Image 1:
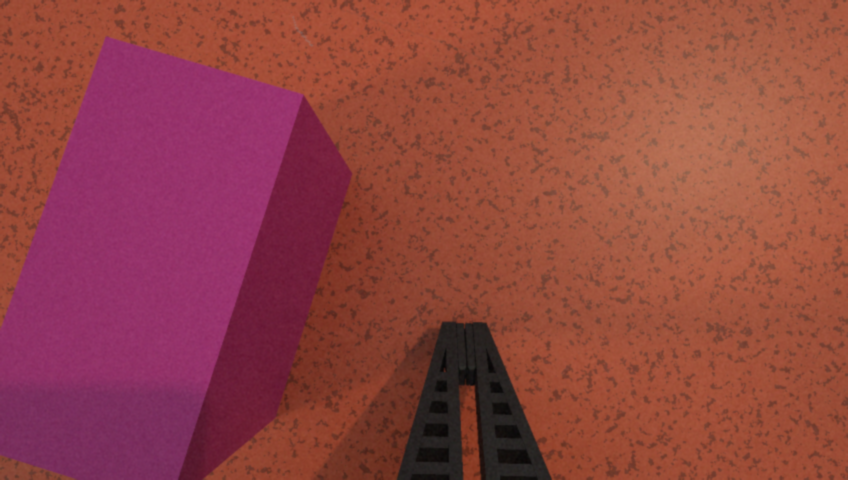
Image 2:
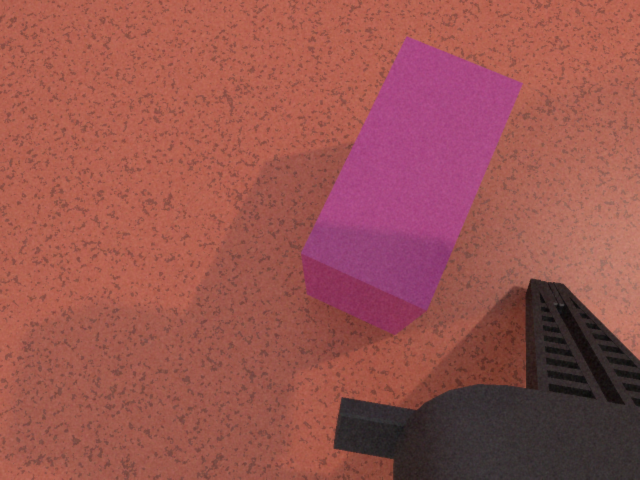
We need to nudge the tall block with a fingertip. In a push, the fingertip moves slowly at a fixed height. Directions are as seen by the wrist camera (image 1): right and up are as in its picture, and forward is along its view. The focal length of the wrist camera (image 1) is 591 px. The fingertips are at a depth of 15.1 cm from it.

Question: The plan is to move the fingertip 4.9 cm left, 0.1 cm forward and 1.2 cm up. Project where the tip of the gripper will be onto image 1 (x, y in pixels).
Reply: (271, 282)

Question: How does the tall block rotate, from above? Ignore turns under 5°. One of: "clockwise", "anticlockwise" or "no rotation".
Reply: no rotation
